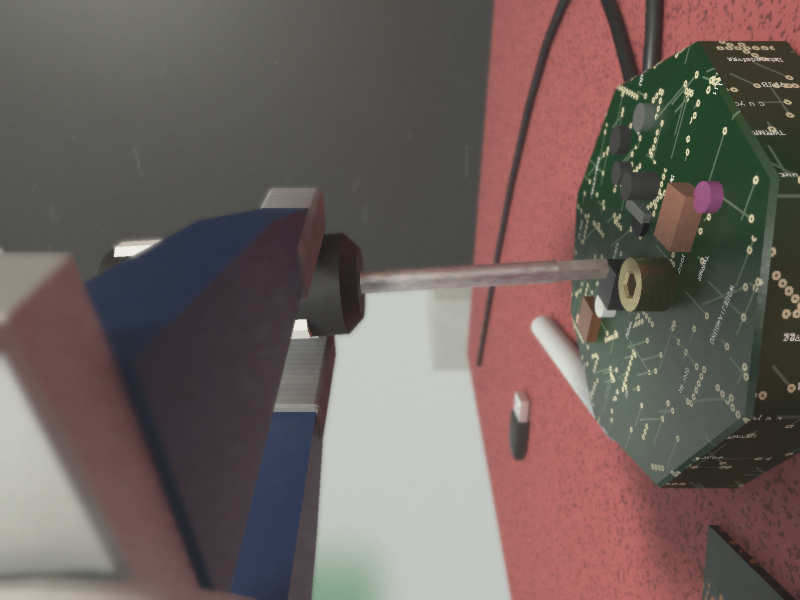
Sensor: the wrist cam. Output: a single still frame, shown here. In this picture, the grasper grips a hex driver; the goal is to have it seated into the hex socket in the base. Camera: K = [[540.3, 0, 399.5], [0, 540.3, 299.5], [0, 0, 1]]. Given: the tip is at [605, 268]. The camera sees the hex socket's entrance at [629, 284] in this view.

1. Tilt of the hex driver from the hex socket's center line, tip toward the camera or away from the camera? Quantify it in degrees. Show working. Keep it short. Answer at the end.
If it were straight, the hex driver would be seen about 69° from end-on
It's seen about 71° from end-on
Its back end leans 71 - 69 = 2° away from the camera, so its tip points toward the camera
Final answer: Toward, 2°
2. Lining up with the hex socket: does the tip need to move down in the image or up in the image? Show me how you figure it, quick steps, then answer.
Tip at [605, 268], hex socket at [629, 284]
Gap along the axis ≈ 3.0 mm
Pushed straight in, it lands at [620, 268]
Its miss has a component of 16.4 px up in the image
Scale that way ≈ 5.07 px/mm
Offset = 16.4 / 5.07 = 3.2 mm
Final answer: Down
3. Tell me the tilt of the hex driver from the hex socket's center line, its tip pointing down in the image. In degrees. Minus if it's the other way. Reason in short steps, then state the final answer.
Tip at [605, 268]
50 mm back along its center line: [358, 283]
If it were straight, that would be at [357, 268]
The difference has a component of 14.5 px down in the image
At about 4.94 px/mm, that's 14.5 / 4.94 = 2.9 mm
Its back end leans asin(2.9 / 50) = 3° that way, so its tip points up in the image
Final answer: -3
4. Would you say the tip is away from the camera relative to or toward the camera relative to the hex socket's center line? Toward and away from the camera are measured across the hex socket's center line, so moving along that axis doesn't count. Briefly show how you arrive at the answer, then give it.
Tip at [605, 268], hex socket at [629, 284]
Gap along the axis ≈ 3.0 mm
Pushed straight in, it lands at [620, 268]
Its miss has a component of 8.9 px away from the camera
Scale that way ≈ 2.12 px/mm
Offset = 8.9 / 2.12 = 4.2 mm
Final answer: Away
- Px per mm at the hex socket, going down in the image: 5.2
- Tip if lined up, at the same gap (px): [613, 284]
